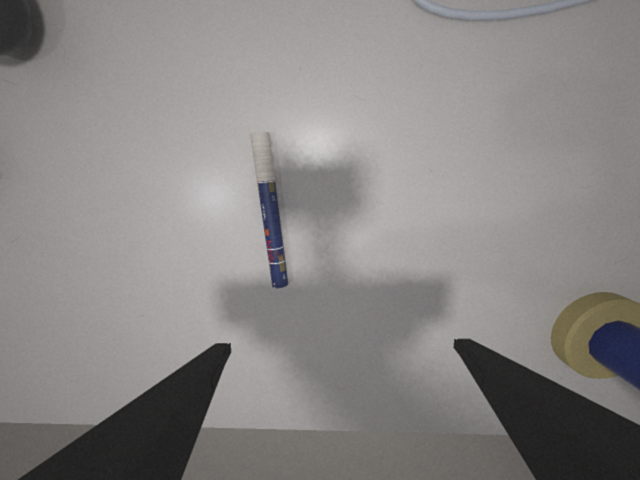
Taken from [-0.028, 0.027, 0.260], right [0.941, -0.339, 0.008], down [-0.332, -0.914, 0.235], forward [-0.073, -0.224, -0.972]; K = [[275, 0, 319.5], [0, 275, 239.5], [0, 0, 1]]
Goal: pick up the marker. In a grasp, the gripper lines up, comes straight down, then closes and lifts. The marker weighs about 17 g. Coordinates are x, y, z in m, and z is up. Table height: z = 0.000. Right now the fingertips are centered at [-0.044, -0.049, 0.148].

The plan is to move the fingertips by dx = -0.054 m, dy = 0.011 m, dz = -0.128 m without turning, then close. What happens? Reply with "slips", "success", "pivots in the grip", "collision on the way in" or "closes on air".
closes on air

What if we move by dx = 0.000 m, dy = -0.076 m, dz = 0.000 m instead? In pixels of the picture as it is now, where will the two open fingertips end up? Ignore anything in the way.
[291, 468] and [487, 464]

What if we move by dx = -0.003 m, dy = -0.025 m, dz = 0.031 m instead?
[225, 458] and [501, 452]

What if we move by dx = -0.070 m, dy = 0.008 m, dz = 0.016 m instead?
[56, 406] and [302, 401]

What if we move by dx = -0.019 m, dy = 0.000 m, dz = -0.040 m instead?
[222, 316] and [391, 313]

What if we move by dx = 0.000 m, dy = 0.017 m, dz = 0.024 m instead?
[191, 348] and [474, 343]

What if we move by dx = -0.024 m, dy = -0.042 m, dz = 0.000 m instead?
[222, 431] and [426, 427]

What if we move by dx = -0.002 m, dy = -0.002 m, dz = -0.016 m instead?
[238, 332] and [434, 328]
